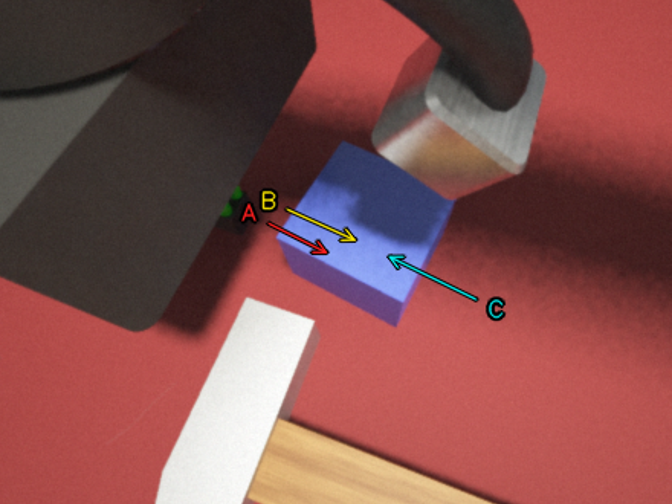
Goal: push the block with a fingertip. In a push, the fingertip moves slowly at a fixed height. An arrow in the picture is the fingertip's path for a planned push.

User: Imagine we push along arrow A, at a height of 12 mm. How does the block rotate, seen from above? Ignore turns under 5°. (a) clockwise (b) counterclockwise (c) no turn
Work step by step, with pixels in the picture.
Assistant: The push goes from (268, 223) to (325, 252).
In the picture, it goes mostly right.
The center of mass is at (369, 235). Projected to the push's height, it's at (369, 242).
The push's line passes below the center of mass.
Pushing right, below the center of mass, turns it counterclockwise.
Answer: b
